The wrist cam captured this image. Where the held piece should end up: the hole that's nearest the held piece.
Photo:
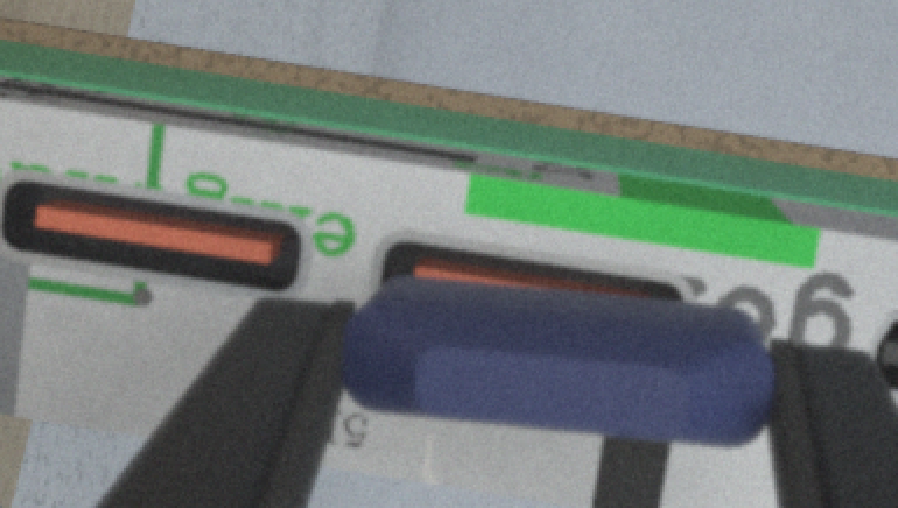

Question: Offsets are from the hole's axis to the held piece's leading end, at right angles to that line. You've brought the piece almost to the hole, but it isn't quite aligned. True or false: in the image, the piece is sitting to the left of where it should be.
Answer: False

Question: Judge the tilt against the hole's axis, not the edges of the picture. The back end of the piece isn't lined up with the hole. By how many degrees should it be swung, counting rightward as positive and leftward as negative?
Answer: +2.5°

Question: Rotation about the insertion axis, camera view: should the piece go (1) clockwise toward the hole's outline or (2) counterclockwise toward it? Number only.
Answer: 1

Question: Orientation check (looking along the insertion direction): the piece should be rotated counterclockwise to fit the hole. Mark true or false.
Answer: False
